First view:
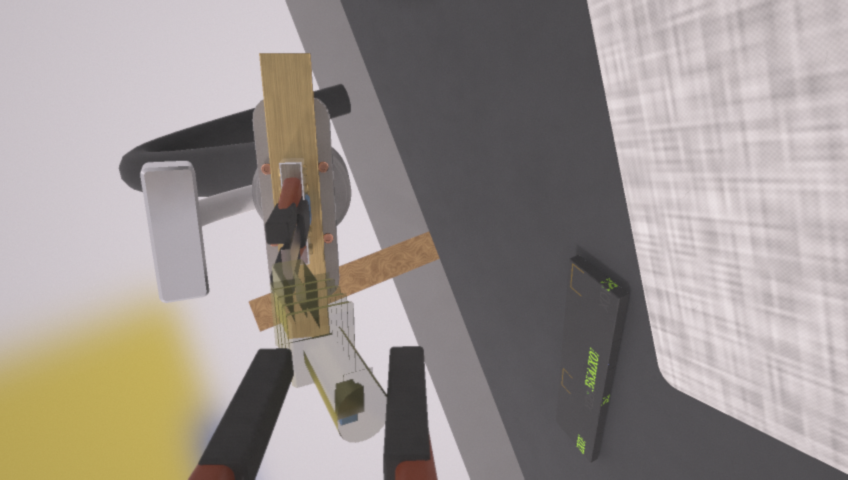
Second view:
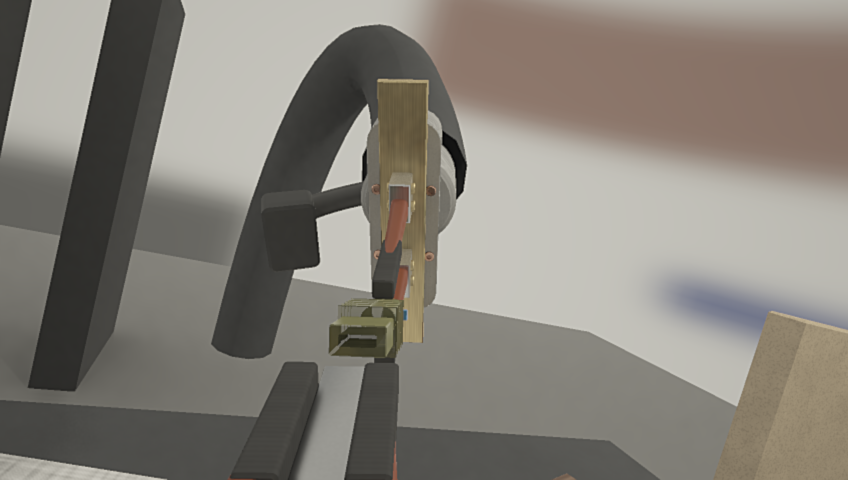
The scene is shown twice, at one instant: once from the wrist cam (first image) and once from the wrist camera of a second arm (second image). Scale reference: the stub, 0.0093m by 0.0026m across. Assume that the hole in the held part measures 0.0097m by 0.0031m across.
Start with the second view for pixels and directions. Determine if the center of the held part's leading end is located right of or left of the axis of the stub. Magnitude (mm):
Right, 0.9 mm
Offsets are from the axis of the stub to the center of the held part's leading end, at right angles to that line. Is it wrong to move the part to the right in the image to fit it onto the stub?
Yes
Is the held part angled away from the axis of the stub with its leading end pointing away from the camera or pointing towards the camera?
Towards
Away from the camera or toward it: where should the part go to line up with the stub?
Toward it
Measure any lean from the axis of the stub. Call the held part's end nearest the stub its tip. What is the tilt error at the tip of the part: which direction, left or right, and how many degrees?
Left, 9°
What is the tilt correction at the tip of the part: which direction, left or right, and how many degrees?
Right, 9°
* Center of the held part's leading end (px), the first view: (289, 286)
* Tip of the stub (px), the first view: (286, 264)
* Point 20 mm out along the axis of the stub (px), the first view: (279, 290)
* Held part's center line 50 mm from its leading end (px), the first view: (356, 401)
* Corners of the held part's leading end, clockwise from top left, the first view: (271, 263), (302, 258), (306, 307), (276, 314)
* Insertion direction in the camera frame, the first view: [-0.17, -0.27, 0.95]
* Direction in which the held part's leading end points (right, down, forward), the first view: [-0.46, -0.32, 0.83]
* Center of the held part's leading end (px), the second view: (357, 341)
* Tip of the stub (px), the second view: (346, 371)
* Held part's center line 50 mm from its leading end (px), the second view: (385, 312)
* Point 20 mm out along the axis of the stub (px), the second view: (356, 327)
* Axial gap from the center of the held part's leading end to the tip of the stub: 16.7 mm
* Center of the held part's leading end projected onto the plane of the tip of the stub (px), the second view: (348, 380)
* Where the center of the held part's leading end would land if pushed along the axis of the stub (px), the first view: (294, 265)
